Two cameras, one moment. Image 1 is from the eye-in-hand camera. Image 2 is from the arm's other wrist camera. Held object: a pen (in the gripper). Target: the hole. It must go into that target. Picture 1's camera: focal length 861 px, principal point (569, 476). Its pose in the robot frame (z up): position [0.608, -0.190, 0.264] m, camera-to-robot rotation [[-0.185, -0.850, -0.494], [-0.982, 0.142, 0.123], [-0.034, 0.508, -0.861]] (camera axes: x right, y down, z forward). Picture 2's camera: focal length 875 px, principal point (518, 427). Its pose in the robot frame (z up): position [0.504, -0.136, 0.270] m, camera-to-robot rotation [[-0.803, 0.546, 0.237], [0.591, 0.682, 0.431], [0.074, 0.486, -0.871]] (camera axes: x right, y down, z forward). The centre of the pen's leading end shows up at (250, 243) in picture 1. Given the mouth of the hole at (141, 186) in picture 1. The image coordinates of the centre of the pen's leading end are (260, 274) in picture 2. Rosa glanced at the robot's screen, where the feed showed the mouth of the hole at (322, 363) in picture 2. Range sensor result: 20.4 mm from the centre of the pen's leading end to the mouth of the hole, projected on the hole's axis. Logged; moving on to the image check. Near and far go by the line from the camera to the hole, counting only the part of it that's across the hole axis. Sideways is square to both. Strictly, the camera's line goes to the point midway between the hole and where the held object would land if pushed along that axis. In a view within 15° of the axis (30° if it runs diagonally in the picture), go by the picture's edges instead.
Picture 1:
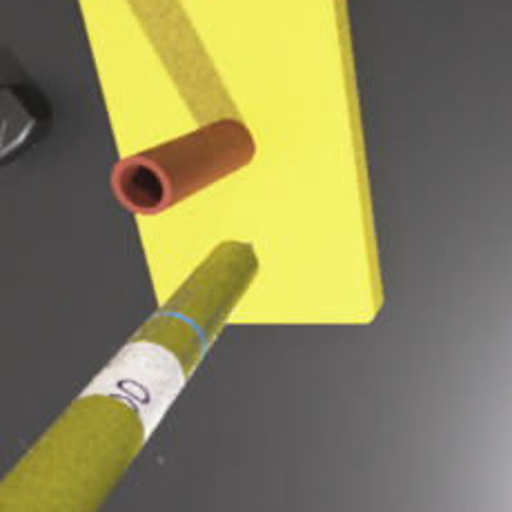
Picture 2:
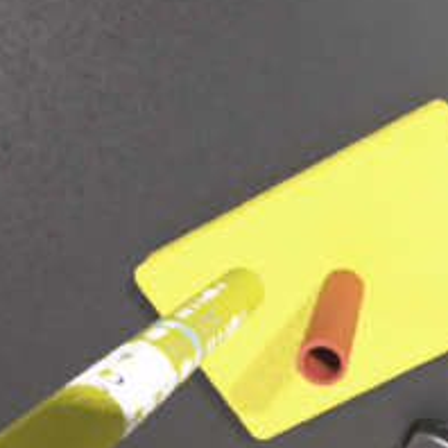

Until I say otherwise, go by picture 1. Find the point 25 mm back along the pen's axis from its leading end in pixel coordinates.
(221, 281)
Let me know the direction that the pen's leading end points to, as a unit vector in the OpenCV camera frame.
[-0.10, -0.51, 0.86]
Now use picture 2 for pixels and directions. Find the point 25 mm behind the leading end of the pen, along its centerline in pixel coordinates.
(226, 303)
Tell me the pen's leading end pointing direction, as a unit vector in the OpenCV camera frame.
[-0.01, -0.38, 0.93]
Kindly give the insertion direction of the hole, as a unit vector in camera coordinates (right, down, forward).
[-0.07, -0.49, 0.87]
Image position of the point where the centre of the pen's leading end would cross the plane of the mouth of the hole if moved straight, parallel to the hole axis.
(276, 245)
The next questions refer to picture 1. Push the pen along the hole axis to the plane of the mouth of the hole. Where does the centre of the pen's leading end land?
(282, 218)
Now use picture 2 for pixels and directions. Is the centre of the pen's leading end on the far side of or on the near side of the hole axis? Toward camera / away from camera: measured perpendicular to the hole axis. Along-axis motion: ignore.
Near side
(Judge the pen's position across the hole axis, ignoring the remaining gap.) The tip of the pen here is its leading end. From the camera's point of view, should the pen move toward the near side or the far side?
Toward the far side.
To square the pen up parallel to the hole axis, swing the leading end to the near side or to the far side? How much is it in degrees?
Near side, 5°
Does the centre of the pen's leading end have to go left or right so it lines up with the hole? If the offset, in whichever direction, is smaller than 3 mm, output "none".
Right
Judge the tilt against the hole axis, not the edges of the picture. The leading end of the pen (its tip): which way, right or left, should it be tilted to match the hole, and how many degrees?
Left, 6°
